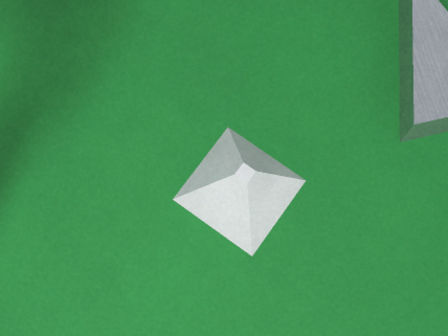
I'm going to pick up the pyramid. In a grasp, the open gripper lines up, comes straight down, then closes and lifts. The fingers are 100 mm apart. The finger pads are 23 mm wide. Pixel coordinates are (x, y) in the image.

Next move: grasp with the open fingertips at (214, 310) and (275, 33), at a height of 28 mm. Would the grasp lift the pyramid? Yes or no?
No
